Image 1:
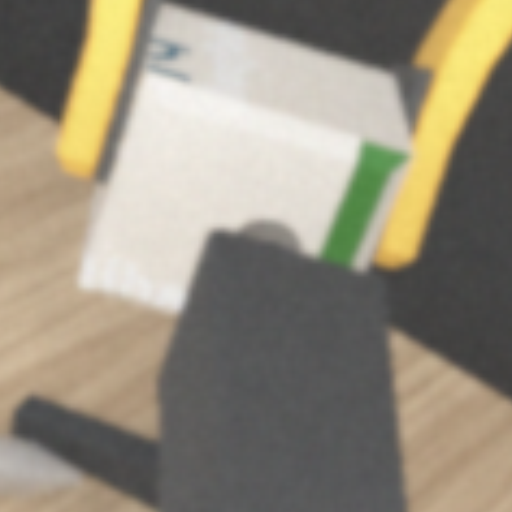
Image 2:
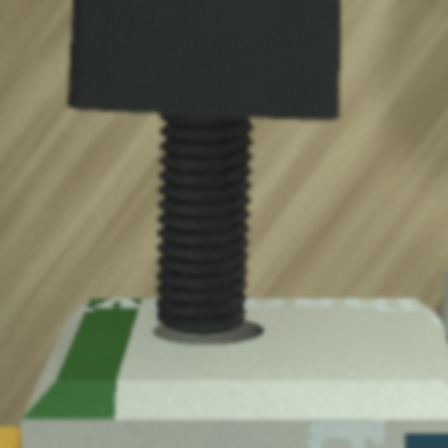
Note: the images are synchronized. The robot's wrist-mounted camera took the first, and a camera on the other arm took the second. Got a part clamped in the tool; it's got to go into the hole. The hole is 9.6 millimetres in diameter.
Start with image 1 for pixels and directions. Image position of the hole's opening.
(264, 252)

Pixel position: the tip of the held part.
(266, 267)

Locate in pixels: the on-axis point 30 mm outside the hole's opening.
(270, 379)

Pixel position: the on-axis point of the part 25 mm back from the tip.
(270, 347)

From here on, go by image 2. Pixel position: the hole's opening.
(208, 330)

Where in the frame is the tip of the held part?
(200, 318)

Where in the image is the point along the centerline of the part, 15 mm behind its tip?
(205, 151)

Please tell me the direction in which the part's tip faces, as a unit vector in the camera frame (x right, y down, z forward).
[-0.04, 0.94, 0.34]

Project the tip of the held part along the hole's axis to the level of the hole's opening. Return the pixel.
(200, 325)

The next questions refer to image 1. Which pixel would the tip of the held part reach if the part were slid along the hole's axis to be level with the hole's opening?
(265, 265)

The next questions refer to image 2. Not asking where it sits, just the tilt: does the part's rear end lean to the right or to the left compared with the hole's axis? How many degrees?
2° right

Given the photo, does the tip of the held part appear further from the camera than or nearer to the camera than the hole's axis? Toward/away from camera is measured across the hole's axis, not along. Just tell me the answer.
further

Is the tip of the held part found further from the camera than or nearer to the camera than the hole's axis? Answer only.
further

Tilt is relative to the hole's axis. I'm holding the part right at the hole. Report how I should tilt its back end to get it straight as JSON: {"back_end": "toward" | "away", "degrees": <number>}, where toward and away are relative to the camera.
{"back_end": "away", "degrees": 7}

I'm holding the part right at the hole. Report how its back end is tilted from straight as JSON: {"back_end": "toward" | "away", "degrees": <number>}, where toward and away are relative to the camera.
{"back_end": "toward", "degrees": 7}
